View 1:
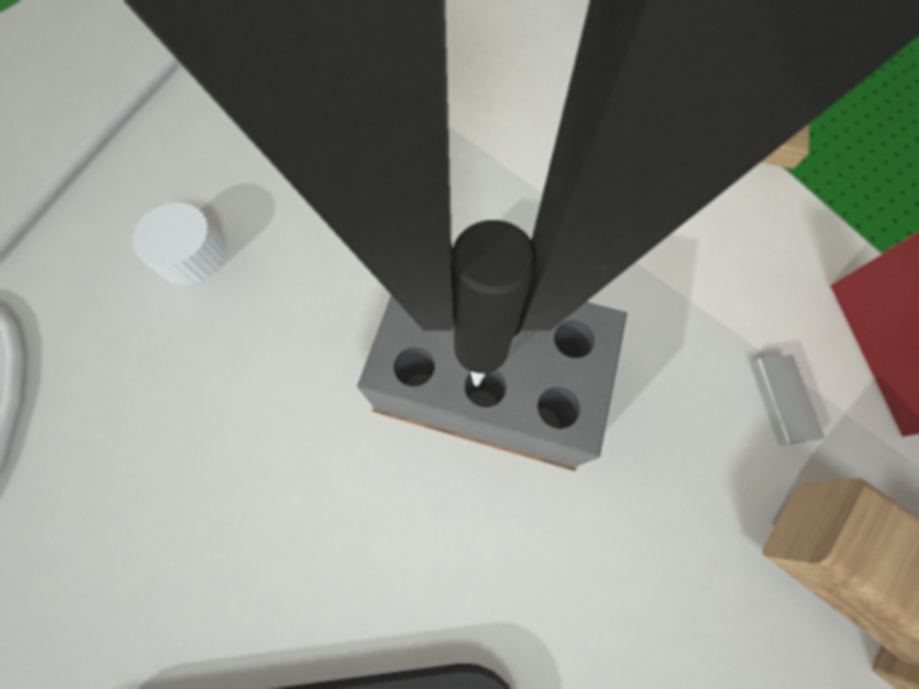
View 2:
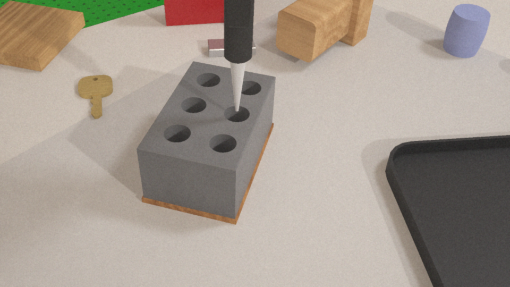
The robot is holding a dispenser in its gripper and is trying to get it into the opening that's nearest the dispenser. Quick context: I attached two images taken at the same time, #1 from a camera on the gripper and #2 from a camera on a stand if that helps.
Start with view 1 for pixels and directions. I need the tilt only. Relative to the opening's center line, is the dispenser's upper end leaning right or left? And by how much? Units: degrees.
0 degrees

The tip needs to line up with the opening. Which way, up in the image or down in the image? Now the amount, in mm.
0 mm

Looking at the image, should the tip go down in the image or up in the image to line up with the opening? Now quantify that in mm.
0 mm
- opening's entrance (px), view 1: [485, 386]
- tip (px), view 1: [476, 382]
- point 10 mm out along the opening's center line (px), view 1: [486, 379]
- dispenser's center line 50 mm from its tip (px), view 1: [483, 334]
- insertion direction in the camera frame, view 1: [0.00, 0.33, 0.94]
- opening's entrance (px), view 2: [236, 113]
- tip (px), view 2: [236, 110]
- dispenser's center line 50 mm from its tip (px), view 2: [238, 38]
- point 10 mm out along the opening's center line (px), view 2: [237, 100]
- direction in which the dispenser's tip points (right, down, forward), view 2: [-0.04, 0.74, 0.67]
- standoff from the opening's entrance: 6 mm
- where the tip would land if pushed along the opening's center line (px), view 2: [236, 117]
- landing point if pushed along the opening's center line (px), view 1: [476, 386]
